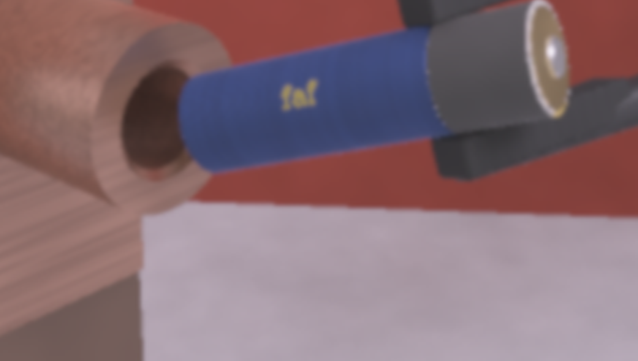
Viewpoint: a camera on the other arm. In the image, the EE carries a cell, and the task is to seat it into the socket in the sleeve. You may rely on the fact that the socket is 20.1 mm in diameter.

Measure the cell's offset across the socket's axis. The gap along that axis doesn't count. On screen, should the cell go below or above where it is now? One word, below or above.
below

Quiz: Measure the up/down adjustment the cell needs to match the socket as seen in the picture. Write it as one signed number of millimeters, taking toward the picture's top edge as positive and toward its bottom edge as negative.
-2 mm

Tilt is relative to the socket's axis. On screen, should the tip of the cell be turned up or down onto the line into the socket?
up

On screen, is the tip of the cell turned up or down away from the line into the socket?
down

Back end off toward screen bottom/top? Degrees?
Toward screen top, 25.3°

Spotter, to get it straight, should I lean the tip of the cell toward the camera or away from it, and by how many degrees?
Away from the camera, 3.6°

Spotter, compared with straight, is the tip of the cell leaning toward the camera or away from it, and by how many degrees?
Toward the camera, 3.6°
